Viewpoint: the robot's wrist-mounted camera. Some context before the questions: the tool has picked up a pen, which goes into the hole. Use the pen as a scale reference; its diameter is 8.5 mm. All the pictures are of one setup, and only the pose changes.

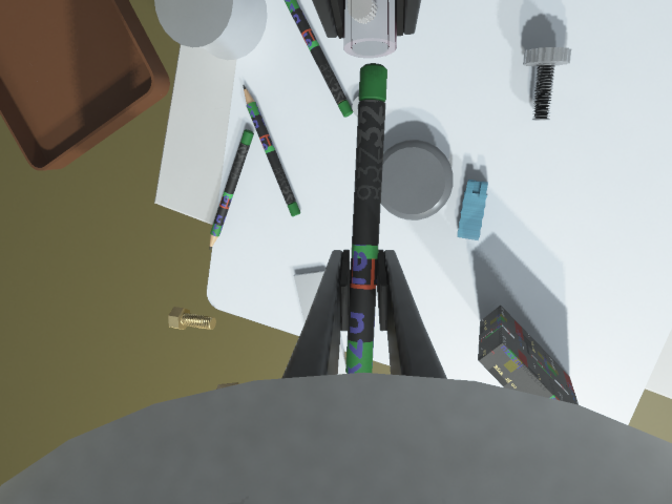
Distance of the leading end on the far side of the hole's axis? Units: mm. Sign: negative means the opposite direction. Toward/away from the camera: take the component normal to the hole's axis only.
1
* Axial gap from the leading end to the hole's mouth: 5 mm

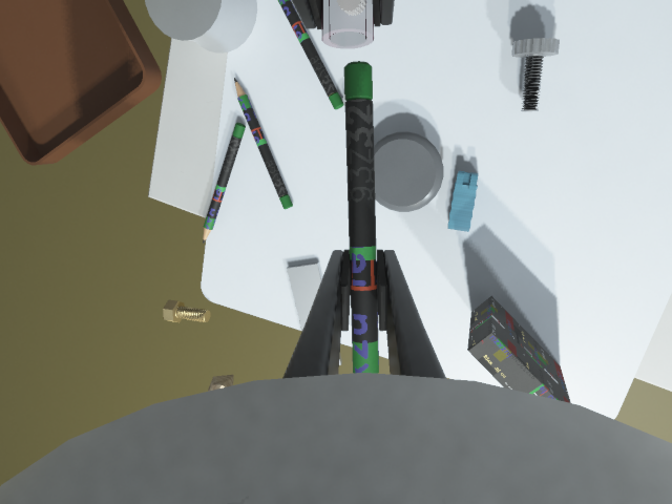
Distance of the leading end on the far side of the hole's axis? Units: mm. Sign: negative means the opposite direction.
-4
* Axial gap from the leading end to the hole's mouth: 9 mm
